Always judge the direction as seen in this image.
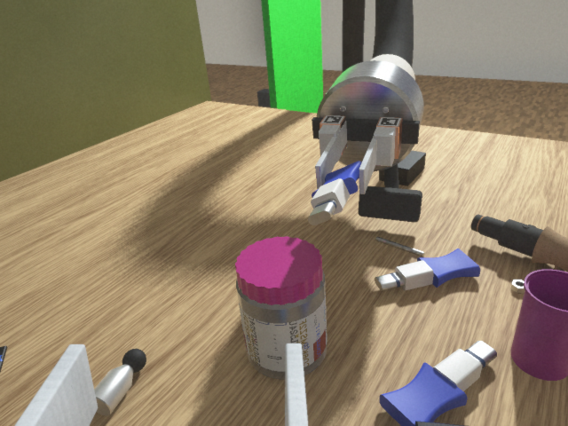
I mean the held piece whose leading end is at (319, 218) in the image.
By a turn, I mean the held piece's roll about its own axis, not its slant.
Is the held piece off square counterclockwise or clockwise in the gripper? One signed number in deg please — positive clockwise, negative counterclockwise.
-26.4
